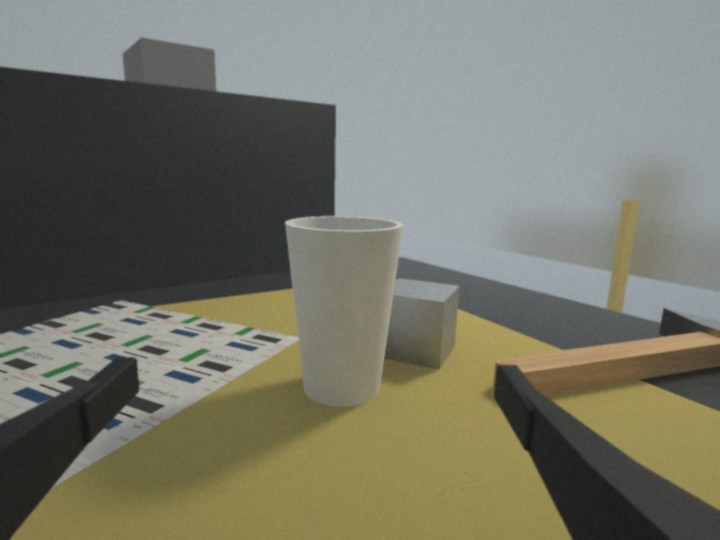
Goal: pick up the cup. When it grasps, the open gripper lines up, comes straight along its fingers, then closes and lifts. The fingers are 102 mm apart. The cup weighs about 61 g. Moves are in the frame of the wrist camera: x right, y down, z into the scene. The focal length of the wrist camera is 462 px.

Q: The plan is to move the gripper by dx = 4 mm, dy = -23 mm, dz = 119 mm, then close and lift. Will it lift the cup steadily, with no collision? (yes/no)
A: no

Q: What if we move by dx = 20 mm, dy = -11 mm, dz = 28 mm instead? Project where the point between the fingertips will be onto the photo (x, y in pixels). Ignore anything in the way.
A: (381, 326)

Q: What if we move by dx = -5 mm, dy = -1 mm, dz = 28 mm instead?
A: (311, 355)

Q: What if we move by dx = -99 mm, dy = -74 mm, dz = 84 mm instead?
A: (122, 178)

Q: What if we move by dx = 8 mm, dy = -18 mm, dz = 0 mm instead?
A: (343, 316)

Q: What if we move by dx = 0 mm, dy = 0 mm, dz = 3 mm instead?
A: (318, 375)

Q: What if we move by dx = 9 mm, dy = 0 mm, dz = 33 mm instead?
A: (352, 356)

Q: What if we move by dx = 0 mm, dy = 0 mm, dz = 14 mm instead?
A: (321, 367)

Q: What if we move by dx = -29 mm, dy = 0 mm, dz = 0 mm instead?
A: (216, 377)
